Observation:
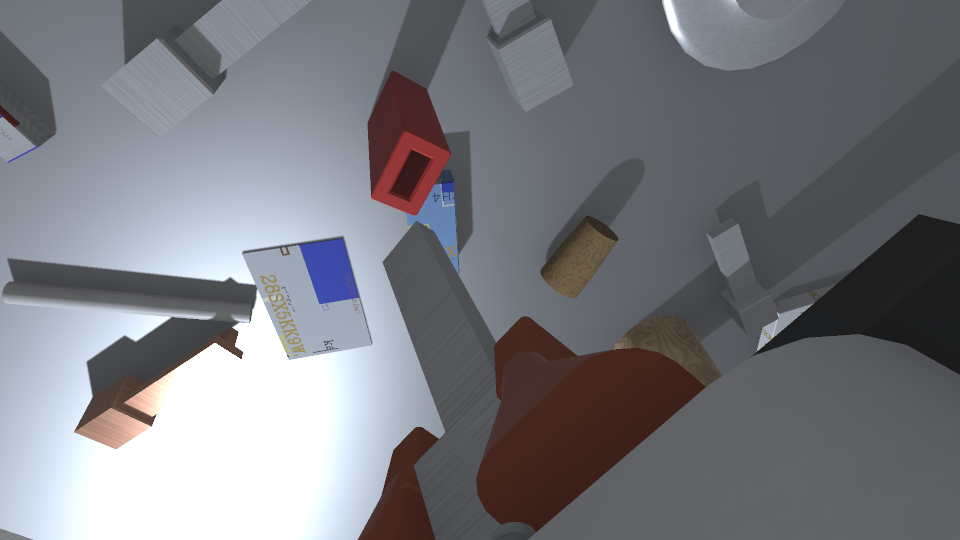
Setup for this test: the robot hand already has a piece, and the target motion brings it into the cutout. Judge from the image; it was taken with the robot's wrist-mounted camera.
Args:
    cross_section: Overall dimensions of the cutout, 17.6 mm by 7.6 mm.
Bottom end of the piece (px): (408, 246)
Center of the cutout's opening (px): (410, 175)
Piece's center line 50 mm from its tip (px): (460, 359)
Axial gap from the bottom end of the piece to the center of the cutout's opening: 33.4 mm
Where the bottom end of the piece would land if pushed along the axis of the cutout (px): (400, 196)
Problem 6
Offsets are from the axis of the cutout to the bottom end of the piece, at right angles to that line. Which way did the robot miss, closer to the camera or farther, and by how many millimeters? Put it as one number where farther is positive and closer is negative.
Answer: +7.5 mm
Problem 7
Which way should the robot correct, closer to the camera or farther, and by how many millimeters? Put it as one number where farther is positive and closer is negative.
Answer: -7.5 mm
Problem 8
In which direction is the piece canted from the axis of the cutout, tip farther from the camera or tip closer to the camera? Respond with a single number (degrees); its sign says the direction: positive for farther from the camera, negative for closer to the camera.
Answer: -1.3
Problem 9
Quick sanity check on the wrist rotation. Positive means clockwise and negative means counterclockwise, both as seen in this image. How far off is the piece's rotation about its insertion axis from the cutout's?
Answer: 12.3°
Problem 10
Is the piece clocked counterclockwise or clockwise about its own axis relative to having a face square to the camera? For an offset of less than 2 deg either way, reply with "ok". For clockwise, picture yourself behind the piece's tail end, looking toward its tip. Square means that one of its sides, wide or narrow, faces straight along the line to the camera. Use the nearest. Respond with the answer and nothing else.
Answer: Counterclockwise
